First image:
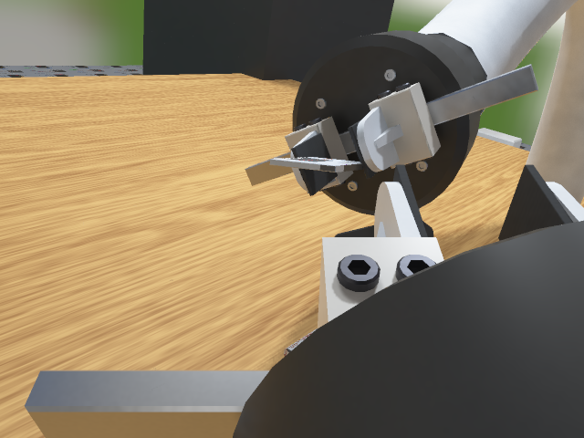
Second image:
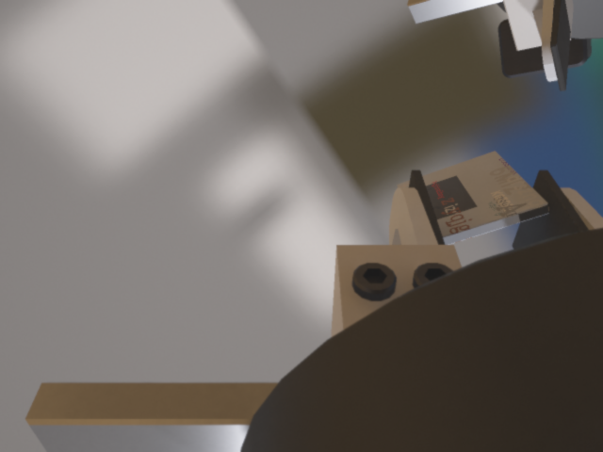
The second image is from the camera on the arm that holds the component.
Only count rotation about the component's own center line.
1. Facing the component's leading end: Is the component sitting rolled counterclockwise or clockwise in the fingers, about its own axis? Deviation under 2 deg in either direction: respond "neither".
clockwise

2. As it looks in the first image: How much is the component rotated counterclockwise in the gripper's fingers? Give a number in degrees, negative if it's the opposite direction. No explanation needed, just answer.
-22

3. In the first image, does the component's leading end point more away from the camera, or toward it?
toward

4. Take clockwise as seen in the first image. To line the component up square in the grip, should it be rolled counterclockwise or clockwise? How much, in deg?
counterclockwise, 22 deg

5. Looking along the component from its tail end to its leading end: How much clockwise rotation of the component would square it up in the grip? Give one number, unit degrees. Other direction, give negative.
22
